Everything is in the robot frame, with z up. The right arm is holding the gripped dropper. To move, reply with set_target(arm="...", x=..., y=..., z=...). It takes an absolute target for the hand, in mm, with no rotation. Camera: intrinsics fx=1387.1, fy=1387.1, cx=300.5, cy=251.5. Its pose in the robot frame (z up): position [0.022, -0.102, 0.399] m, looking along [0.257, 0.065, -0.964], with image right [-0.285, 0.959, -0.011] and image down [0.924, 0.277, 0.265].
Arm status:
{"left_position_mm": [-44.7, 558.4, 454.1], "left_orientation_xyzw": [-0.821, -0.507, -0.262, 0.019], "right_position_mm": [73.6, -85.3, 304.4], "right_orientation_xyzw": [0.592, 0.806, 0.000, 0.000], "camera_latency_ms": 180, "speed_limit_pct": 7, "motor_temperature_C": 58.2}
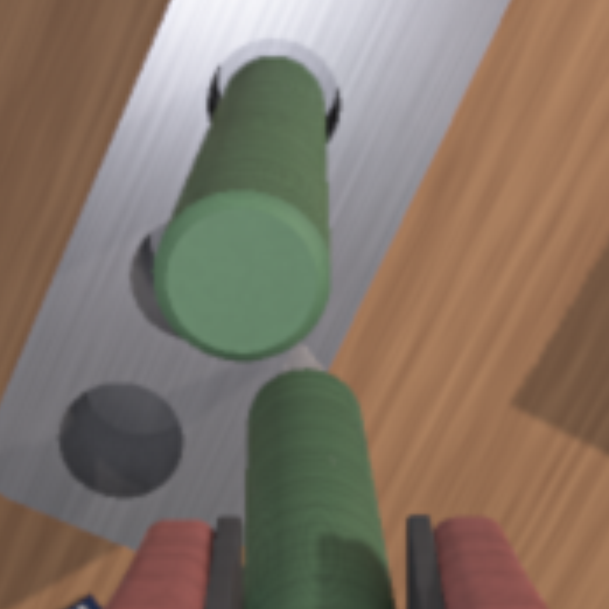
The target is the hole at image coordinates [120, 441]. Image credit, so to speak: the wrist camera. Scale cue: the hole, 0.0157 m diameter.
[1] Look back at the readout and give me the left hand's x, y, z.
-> [-44.7, 558.4, 454.1]

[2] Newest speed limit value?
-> 7%

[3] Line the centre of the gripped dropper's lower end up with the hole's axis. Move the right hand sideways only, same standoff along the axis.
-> set_target(arm="right", x=92.7, y=-103.1, z=304.4)
